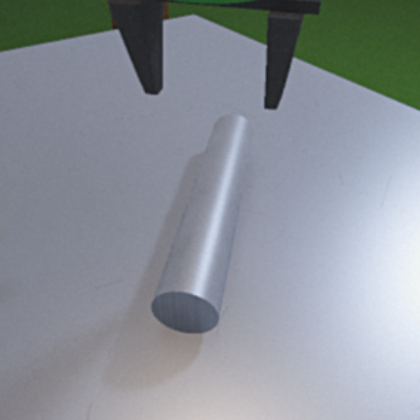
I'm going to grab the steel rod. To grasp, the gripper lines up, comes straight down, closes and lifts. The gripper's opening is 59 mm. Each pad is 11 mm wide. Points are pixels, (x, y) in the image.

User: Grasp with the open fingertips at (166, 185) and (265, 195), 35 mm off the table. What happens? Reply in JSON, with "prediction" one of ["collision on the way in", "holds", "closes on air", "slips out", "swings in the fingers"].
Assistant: {"prediction": "closes on air"}
